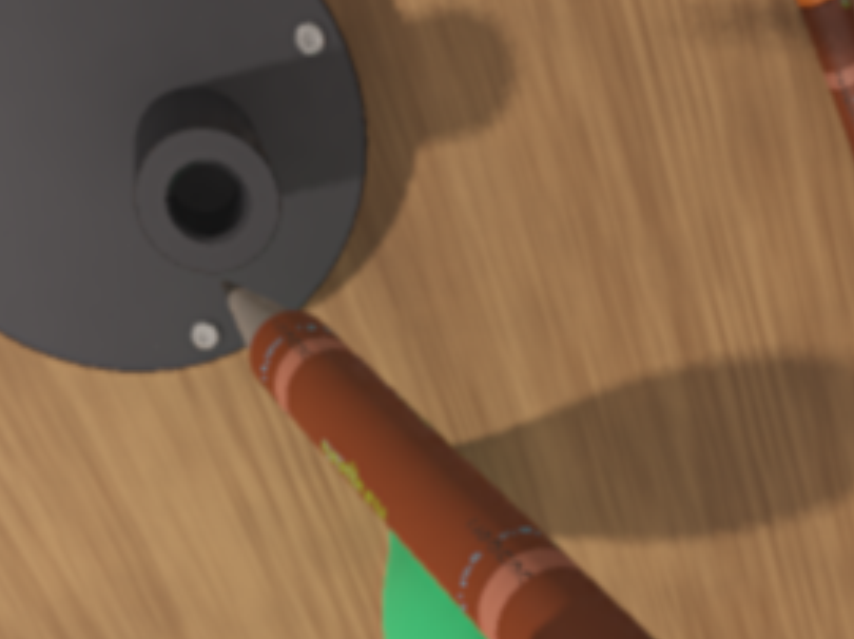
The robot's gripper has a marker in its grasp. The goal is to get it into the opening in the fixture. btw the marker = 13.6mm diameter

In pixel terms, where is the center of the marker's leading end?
(225, 283)
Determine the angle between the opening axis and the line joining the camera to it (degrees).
11
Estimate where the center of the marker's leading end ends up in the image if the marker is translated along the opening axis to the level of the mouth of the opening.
(209, 207)
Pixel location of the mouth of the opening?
(208, 202)
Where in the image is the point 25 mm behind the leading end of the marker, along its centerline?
(275, 336)
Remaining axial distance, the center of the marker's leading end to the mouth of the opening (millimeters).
Hard to tell from nearly end-on: roughly 51 to 85 mm. A side view would settle it.
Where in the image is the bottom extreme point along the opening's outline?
(212, 238)
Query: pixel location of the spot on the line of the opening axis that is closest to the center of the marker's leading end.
(223, 277)
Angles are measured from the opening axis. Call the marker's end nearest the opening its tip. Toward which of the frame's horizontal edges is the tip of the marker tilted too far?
Toward the top edge
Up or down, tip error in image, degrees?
Up 6°
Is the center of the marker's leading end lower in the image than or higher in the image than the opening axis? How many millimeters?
1.1 mm lower
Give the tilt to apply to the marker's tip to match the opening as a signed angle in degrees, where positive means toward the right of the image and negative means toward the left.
+15°
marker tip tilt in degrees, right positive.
-15
